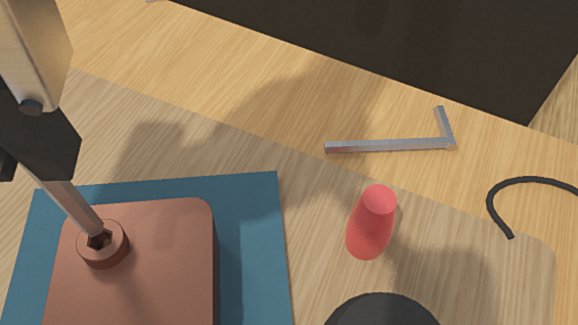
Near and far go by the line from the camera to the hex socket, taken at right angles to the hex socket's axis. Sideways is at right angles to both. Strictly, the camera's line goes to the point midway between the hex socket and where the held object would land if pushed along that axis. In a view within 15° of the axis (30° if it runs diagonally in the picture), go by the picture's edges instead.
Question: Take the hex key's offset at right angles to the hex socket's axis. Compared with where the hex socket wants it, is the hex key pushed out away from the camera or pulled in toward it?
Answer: Pushed out

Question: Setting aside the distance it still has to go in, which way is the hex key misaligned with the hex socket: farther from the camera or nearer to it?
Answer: Farther

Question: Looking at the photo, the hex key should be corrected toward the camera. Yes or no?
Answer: Yes

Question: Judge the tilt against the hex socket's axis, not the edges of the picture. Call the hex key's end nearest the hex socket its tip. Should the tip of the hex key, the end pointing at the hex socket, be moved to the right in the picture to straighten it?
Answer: No

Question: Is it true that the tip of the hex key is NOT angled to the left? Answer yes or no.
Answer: yes

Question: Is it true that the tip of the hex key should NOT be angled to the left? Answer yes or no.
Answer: no

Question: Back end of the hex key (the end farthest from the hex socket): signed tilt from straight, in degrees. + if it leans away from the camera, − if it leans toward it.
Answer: -4°

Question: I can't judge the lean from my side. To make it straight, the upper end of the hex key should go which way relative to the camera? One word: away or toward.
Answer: away
